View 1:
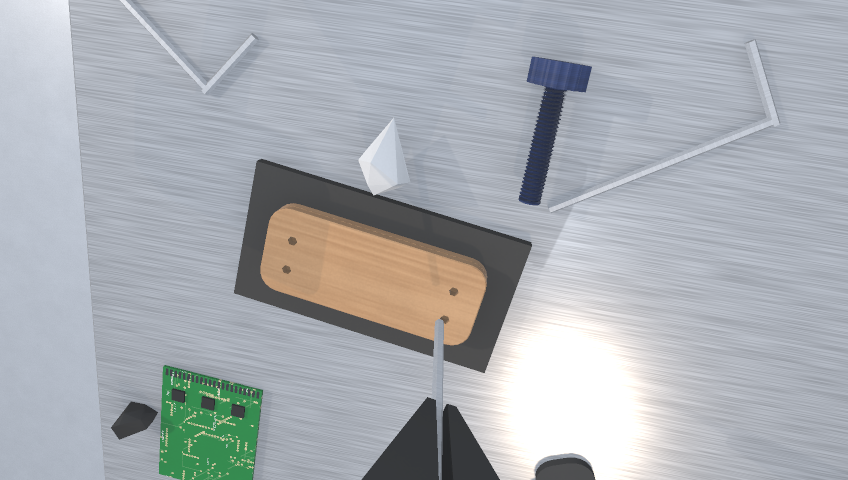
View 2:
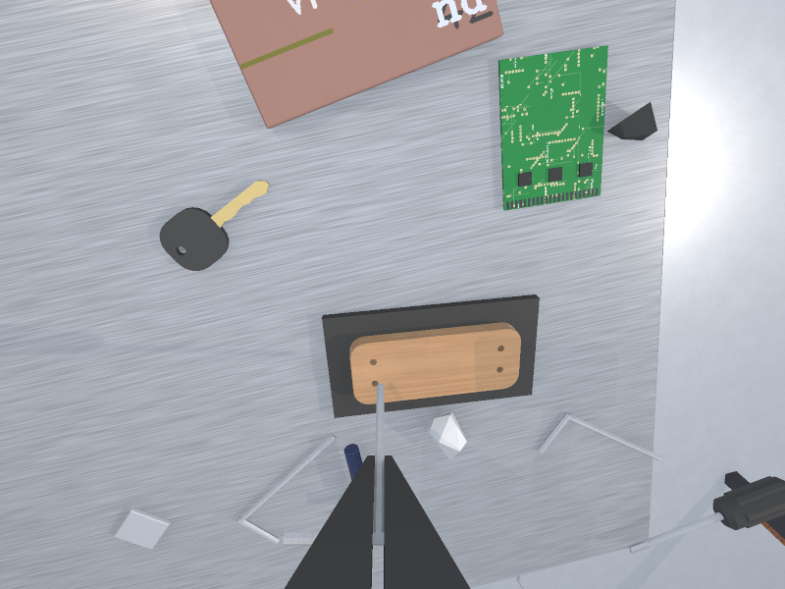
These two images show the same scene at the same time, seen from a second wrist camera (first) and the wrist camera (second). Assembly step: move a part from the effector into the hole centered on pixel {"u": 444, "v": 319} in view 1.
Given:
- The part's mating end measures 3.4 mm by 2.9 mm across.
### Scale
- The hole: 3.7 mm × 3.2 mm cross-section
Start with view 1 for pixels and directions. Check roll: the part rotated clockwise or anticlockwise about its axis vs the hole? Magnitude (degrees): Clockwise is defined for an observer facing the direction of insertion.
Hard to tell from this view: probably between 17° clockwise and 12° anticlockwise. A closer look or another angle would help.
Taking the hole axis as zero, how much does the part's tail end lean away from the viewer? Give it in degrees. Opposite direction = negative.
+1
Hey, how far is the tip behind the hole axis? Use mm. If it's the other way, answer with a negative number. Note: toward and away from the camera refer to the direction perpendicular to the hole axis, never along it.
-5.0
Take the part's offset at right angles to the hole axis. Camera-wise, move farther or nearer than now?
Farther
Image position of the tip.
[439, 322]
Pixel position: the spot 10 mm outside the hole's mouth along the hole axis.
[441, 332]
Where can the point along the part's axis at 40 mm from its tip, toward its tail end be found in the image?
[437, 392]
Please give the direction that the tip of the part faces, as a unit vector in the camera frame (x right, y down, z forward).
[0.04, -0.35, 0.94]
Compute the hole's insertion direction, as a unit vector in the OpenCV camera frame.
[0.14, -0.32, 0.94]
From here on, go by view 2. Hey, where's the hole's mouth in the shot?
[373, 362]
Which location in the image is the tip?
[380, 385]
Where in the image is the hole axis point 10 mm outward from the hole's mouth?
[375, 373]
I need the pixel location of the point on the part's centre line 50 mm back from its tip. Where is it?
[379, 468]
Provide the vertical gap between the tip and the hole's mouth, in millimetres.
12.7 mm
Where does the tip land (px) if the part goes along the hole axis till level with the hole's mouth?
[378, 370]
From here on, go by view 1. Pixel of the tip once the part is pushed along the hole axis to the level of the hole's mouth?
[443, 306]
